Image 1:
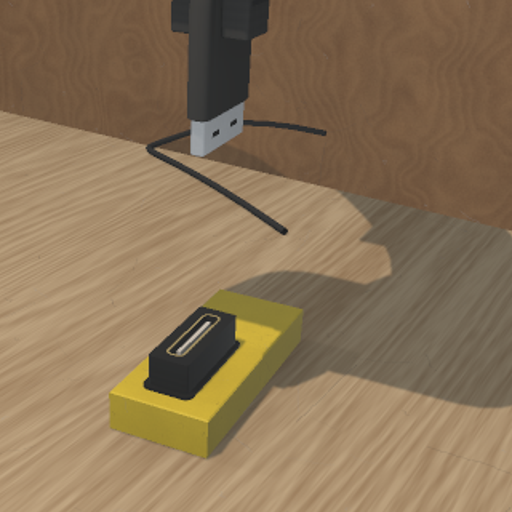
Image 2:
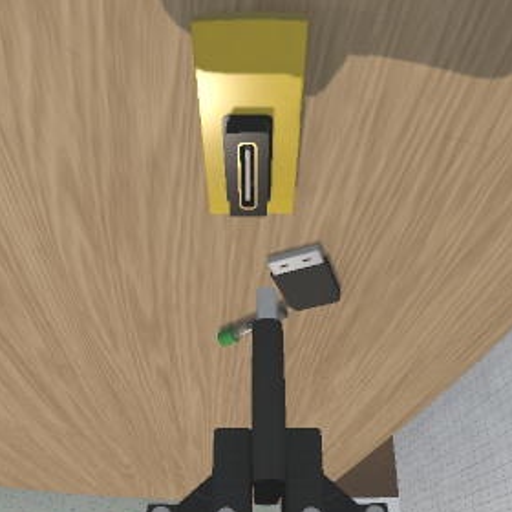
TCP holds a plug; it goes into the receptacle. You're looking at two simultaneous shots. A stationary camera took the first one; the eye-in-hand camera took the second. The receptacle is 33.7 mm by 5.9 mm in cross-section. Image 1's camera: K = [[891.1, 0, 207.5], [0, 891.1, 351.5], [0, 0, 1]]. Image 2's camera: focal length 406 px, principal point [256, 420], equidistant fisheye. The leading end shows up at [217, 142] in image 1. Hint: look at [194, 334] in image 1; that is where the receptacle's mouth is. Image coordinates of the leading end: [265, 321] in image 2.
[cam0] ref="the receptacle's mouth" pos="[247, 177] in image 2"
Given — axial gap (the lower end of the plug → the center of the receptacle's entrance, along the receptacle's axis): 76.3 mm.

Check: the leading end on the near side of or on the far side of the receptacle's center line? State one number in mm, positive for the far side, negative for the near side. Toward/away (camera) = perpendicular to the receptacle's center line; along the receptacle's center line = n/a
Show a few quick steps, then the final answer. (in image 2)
Image 2: leading end at [265, 321], receptacle at [247, 177]
Image 1: leading end at [217, 142], receptacle at [194, 334]
Let g be the gap along the axis, d the offset away from image 2's camera, and s the offset to the right in image 2
s ≈ 6.3 mm
In image 2 it looks 42.4 mm out along the axis: 0.56 g + 0.83 d - 0.03 s = 42.4
In image 1 it looks 65.2 mm out along the axis: 0.87 g - 0.44 d - 0.21 s = 65.2
Solving: g = 76.4 mm, d = -0.2 mm
=> -0.2
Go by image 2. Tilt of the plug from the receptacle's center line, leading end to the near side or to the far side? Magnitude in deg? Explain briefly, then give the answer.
Leading end at [265, 321]
50 mm back along its center line: [267, 488]
If it were straight, that would be at [267, 488]
The difference has a component of 0.0 px to the near side
At about 0.84 px/mm, that's 0.0 / 0.84 = 0.0 mm
Its rear end leans asin(0.0 / 50) = 0° that way
=> 0 deg
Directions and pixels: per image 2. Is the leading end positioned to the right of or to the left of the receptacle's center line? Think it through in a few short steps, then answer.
Leading end at [265, 321], receptacle at [247, 177]
Gap along the axis ≈ 76.3 mm
Pushed straight in, it lands at [262, 177]
Its miss has a component of 15.3 px right
Scale that way ≈ 2.42 px/mm
Offset = 15.3 / 2.42 = 6.3 mm
=> Right
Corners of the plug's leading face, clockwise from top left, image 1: [188, 154], [230, 129], [243, 131], [203, 157]
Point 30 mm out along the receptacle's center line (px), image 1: [196, 263]
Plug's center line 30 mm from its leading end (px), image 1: [221, 51]
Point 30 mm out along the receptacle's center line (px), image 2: [246, 222]
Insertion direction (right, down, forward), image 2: [0.00, -0.93, 0.37]
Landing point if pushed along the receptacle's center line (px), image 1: [209, 338]
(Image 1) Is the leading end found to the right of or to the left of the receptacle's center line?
Right
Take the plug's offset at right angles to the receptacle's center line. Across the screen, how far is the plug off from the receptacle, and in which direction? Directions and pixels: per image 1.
5.8 mm to the right
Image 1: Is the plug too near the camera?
Yes
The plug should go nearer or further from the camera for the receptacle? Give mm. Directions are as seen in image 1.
Further, 2.4 mm.
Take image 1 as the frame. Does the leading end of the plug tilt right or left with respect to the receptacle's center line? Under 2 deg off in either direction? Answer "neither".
neither
